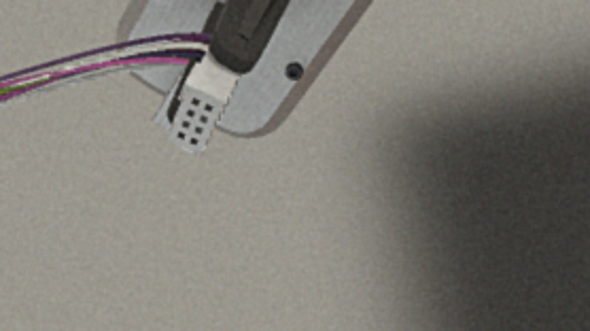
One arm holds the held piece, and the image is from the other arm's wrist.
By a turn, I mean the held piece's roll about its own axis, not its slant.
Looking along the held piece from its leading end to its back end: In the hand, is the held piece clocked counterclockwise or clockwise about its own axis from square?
Counterclockwise
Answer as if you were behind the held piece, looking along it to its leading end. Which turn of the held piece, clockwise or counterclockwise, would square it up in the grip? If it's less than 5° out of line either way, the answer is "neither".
Counterclockwise
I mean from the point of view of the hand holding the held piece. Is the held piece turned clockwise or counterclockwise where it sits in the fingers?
Clockwise
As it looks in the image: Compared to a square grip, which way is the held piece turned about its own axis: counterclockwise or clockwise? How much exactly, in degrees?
Counterclockwise, 8.5°
